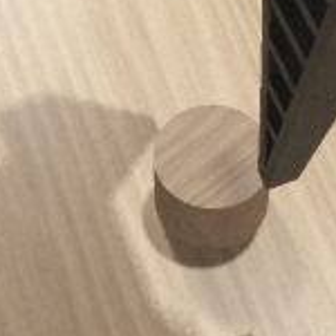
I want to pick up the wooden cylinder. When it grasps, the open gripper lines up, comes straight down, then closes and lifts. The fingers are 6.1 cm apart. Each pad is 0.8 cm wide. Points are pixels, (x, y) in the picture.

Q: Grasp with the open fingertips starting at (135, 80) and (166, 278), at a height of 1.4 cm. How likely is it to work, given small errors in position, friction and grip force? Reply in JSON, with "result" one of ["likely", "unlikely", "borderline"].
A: {"result": "unlikely"}
